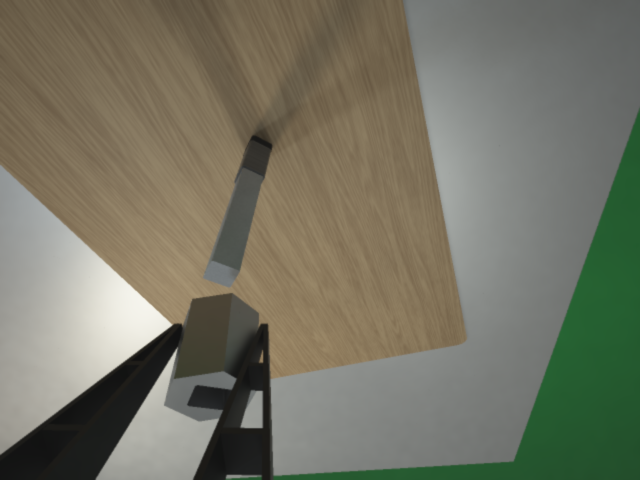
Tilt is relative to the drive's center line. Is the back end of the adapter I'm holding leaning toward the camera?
Yes.
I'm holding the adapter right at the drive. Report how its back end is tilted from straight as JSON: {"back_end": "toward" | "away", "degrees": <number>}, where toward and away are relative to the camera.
{"back_end": "toward", "degrees": 7}
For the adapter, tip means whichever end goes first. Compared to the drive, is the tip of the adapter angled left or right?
Left.
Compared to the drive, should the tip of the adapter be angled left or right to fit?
Right.
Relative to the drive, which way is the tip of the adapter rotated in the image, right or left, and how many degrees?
Left, 5 degrees
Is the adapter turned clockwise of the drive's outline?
No.
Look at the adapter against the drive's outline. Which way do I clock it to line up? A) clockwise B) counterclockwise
A
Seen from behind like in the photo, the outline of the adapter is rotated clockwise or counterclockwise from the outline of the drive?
counterclockwise
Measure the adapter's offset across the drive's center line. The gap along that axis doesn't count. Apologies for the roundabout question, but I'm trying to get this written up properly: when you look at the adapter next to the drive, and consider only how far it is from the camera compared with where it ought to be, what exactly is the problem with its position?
It's too far from the camera
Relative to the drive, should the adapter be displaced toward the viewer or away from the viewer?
Toward the viewer
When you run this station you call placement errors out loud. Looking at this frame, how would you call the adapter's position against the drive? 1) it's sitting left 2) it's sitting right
2
